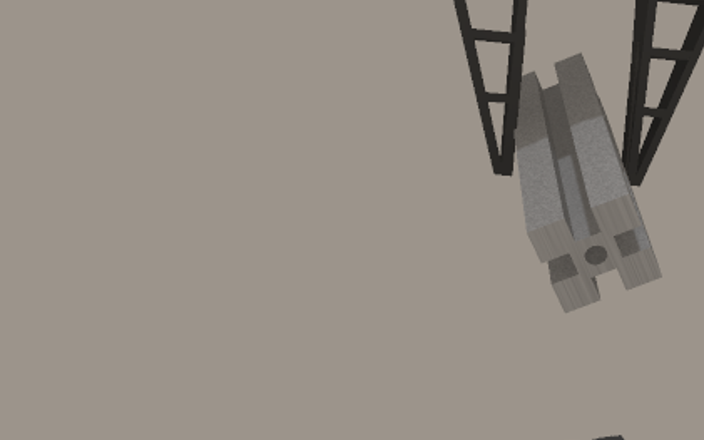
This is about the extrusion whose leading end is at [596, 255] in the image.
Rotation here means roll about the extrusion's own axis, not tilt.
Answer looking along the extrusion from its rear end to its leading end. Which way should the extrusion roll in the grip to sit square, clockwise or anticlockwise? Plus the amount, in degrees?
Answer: 29° anticlockwise
